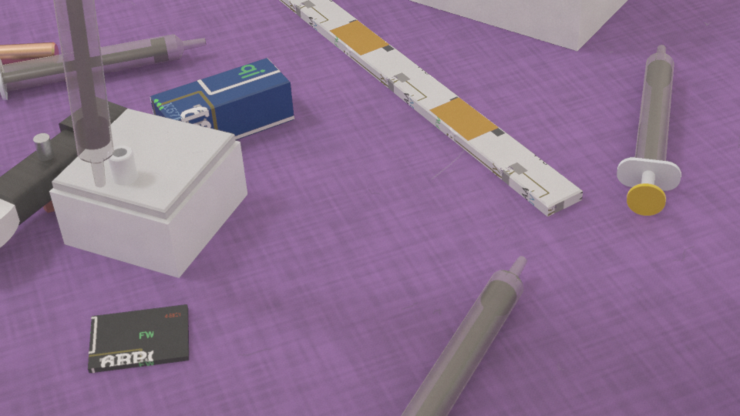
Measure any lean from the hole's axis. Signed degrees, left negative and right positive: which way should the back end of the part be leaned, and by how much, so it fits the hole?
-5°

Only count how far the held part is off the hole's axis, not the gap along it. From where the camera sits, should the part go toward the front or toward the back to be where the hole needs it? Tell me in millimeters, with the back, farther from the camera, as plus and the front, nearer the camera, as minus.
+18.4 mm

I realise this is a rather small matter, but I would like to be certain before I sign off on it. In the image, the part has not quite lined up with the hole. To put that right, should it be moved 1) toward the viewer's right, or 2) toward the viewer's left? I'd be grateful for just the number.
1

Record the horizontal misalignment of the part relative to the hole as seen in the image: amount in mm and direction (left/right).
8.5 mm left

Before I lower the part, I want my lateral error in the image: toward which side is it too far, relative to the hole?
The left.
